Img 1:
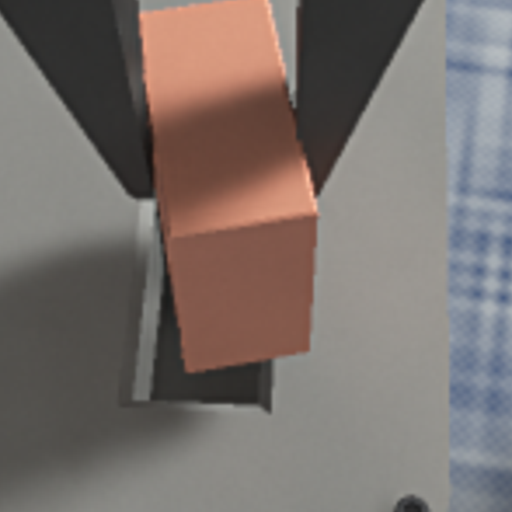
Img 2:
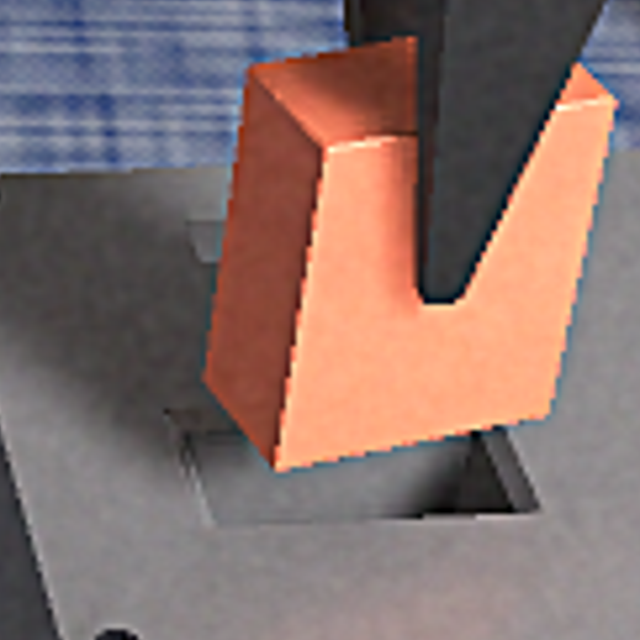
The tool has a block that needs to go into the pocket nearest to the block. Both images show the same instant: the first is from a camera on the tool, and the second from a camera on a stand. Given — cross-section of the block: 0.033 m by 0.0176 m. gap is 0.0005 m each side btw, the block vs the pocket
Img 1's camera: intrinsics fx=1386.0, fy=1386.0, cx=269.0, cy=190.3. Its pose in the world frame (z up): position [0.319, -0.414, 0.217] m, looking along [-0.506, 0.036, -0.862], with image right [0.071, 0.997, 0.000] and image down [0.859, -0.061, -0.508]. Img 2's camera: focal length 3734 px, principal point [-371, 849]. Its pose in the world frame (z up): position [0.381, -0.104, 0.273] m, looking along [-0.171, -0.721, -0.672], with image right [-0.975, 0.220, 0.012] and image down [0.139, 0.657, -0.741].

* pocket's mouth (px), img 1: [204, 294]
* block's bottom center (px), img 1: [228, 261]
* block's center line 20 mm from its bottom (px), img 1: [224, 192]
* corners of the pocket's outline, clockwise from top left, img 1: [154, 195], [271, 201], [258, 401], [131, 394]
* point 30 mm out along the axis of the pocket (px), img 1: [195, 195]
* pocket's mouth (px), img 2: [350, 459]
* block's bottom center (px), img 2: [374, 400]
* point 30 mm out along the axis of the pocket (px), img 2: [390, 234]
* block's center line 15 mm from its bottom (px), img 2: [394, 286]
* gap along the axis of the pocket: 11.0 mm
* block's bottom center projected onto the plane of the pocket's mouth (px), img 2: [359, 481]
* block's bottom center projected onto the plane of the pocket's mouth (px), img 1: [230, 294]
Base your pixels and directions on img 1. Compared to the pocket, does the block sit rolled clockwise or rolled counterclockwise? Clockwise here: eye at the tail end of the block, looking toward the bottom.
counterclockwise
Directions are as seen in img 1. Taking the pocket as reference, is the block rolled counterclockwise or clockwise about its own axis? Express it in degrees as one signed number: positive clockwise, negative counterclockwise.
-14
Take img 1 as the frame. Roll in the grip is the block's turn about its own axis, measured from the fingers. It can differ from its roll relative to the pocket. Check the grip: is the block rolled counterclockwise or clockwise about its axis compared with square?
counterclockwise
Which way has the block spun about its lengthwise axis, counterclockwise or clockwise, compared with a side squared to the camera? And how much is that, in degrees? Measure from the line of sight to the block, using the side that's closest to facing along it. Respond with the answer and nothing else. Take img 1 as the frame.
counterclockwise, 7 deg
